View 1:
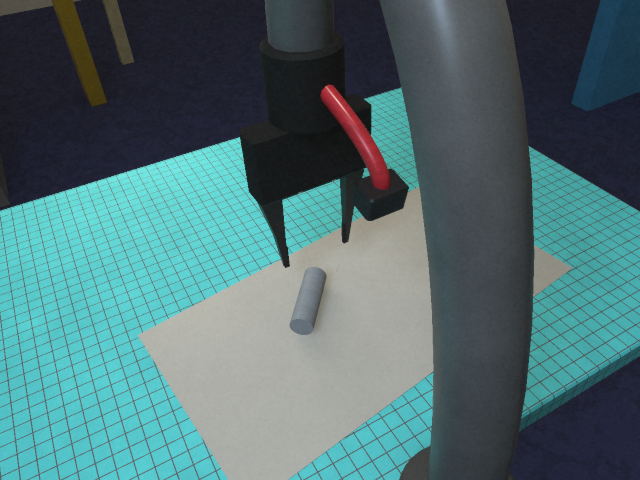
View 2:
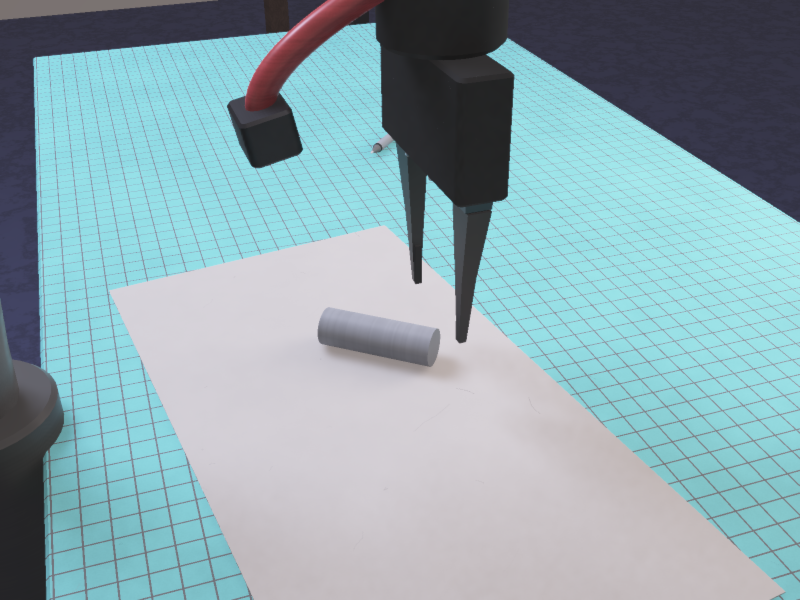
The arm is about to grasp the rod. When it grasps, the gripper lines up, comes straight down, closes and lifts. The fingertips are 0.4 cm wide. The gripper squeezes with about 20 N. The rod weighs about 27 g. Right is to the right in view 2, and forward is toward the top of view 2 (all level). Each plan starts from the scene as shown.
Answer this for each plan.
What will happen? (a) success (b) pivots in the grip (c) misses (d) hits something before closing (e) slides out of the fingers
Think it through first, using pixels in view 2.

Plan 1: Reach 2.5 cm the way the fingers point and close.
Open fingertips: (418, 318) and (457, 375)
Their height above the table: 1.5 cm
Way in: clear.
The fingers overlap it by 0.9 cm from their tips.
They meet a corner or a slope.
That's too steep for friction to hold.
Answer: e

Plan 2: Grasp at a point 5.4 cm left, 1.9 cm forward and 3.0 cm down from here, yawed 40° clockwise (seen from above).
Open fingertips: (326, 364) and (366, 310)
Their height above the table: 0.9 cm
Way in: clear.
The fingers overlap it by 1.4 cm from their tips.
Width at the pads: 2.3 cm
Once gripped, the pads press on it head-on.
Weight: about 27 g
Center of mass: (378, 336), 2.0 cm horizontally from the middle of where it's gripped
The pads can hold that.
Answer: a

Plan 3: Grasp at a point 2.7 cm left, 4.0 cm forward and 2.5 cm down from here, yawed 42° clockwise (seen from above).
Open fingertips: (372, 335) and (411, 286)
Their height above the table: 1.5 cm
Way in: a finger hits the rod at (369, 327).
Answer: d

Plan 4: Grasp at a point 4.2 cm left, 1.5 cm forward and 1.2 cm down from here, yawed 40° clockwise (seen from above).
Open fingertips: (346, 341) and (386, 288)
Their height above the table: 2.8 cm
Way in: clear.
Between the pads: nothing. They close 0.5 cm short of it.
Answer: c

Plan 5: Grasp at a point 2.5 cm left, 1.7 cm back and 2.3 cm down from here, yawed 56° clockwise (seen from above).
Open fingertips: (361, 386) and (426, 334)
Their height above the table: 1.7 cm
Way in: a finger hits the rod at (429, 328).
Answer: d

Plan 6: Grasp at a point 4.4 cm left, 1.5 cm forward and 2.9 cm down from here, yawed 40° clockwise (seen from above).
Open fingertips: (344, 365) and (383, 311)
Their height above the table: 1.1 cm
Way in: clear.
The fingers overlap it by 1.2 cm from their tips.
Width at the pads: 2.3 cm
Once gripped, the pads press on it head-on.
Weight: about 27 g
Center of mass: (378, 336), 0.8 cm horizontally from the middle of where it's gripped
The pads can hold that.
Answer: a

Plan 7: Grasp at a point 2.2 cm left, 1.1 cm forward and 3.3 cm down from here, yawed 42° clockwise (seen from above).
Open fingertips: (379, 375) and (420, 320)
Their height above the table: 0.7 cm
Way in: clear.
The fingers overlap it by 1.7 cm from their tips.
Width at the pads: 2.3 cm
Once gripped, the pads press on it head-on.
Weight: about 27 g
Center of mass: (378, 336), 1.4 cm horizontally from the middle of where it's gripped
The pads can hold that.
Answer: a

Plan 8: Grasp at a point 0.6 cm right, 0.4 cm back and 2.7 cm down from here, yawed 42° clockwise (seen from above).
Open fingertips: (427, 382) and (464, 325)
Their height above the table: 1.2 cm
Way in: clear.
Between the pads: nothing. They close 0.7 cm to the side of it.
Answer: c
